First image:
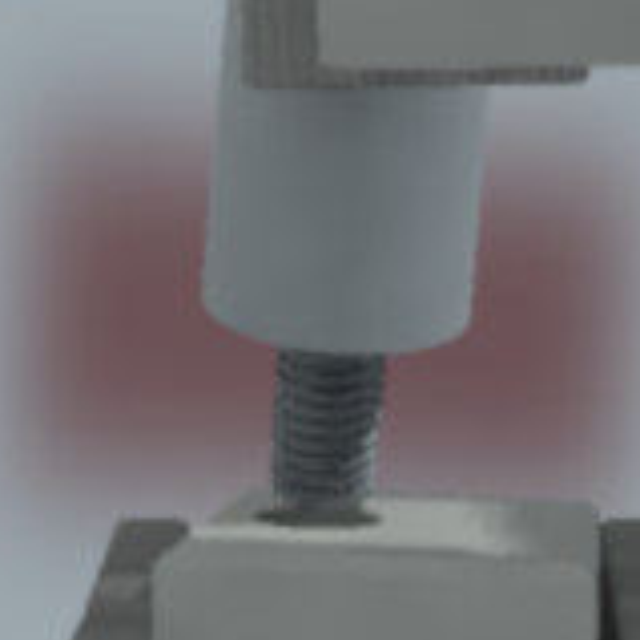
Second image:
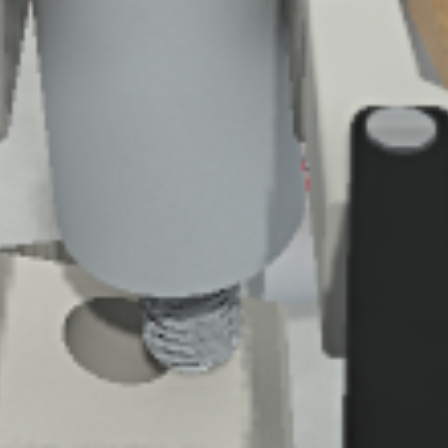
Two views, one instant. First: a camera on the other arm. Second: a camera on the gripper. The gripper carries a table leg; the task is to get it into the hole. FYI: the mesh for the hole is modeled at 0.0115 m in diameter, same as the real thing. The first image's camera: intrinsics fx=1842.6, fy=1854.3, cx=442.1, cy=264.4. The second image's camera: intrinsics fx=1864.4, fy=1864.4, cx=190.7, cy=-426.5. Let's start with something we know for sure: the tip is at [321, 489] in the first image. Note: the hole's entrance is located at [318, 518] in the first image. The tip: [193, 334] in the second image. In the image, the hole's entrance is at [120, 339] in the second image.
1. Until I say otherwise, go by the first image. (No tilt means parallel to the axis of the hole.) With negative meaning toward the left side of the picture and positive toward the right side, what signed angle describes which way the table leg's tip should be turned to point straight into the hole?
+3°

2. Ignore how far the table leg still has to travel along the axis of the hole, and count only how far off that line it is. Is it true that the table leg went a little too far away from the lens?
Yes

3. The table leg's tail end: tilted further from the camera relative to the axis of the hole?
No

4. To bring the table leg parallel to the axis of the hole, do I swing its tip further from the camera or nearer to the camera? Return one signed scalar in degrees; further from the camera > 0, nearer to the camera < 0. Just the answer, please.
-17
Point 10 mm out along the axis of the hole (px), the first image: [321, 404]
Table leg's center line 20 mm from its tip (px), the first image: [338, 283]
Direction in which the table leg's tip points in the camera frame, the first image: [-0.10, 0.94, 0.32]
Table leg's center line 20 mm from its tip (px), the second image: [179, 182]
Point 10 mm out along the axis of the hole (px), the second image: [141, 259]
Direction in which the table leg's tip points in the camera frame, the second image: [0.07, 0.89, 0.44]
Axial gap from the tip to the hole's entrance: 1.5 mm
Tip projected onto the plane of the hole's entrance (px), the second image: [190, 345]
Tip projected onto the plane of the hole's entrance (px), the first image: [320, 505]

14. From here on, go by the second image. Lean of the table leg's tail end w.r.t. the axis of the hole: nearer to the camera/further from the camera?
Nearer

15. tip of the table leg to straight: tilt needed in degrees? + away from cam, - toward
-9°
